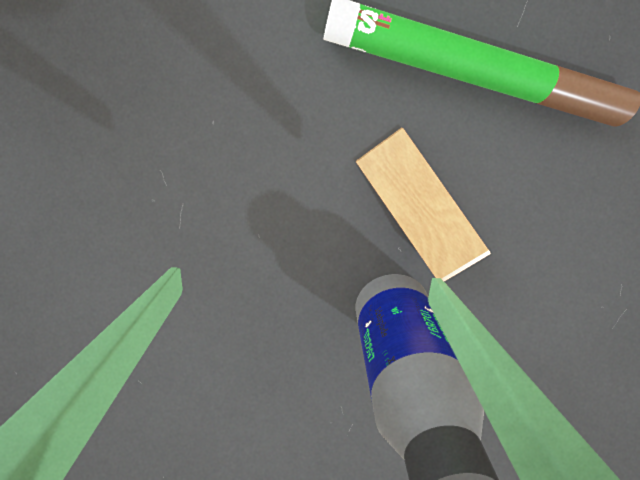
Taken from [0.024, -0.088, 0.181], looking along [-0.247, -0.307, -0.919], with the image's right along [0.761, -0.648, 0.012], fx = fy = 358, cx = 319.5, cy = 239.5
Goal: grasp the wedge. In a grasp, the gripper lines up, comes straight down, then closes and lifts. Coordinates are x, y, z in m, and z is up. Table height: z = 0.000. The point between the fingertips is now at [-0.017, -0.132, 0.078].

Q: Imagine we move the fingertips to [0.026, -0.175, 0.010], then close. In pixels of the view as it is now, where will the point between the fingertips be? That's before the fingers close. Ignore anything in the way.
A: [429, 223]

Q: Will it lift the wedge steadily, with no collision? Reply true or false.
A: true

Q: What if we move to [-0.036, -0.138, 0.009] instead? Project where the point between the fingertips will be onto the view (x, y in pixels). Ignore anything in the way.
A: [291, 244]

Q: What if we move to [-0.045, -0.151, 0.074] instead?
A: [285, 355]

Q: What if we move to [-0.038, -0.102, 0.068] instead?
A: [206, 246]

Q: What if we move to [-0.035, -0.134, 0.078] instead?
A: [273, 317]
